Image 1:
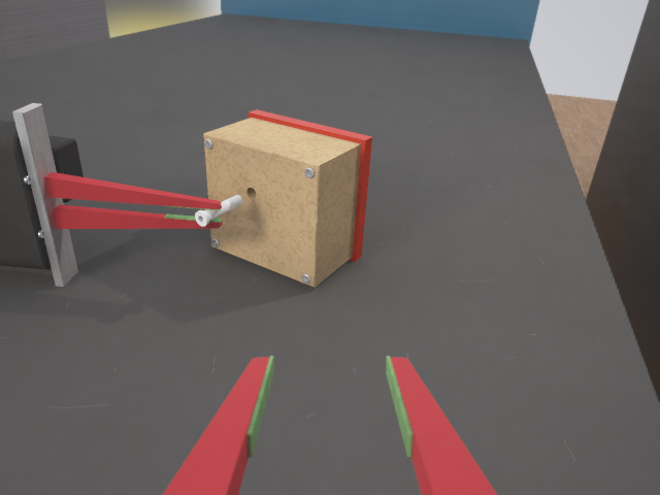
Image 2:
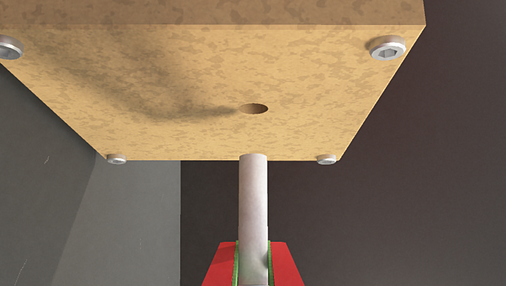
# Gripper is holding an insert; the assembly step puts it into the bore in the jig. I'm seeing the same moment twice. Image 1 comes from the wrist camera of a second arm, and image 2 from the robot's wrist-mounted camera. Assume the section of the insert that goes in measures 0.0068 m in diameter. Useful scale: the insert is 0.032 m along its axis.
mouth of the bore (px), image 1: (251, 193)
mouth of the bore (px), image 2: (253, 108)
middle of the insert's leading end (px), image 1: (238, 200)
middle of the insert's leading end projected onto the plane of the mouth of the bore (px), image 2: (253, 109)
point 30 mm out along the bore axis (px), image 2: (253, 228)
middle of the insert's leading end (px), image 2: (253, 157)
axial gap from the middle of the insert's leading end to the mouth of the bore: 13 mm
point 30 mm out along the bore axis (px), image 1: (218, 209)
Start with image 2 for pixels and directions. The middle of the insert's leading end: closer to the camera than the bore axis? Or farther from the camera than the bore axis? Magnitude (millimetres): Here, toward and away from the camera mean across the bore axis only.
0 mm
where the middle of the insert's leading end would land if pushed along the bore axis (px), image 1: (252, 193)
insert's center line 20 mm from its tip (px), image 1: (216, 211)
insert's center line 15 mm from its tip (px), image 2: (253, 218)
